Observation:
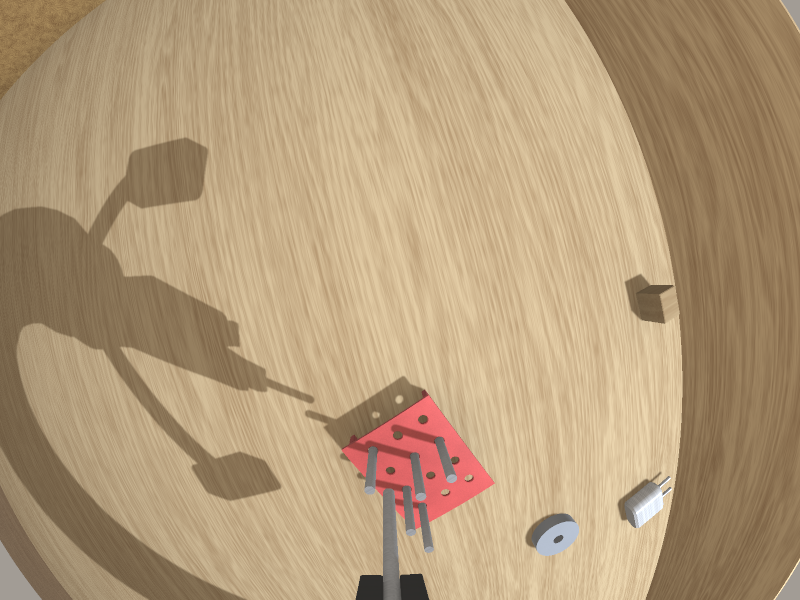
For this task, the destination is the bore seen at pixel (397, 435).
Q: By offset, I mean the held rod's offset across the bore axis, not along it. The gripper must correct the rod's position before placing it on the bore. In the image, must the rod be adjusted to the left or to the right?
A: To the right
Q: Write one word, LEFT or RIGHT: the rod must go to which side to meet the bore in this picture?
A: RIGHT
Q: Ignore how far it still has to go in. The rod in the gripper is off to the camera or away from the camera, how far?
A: Away from the camera, 3.4 mm.
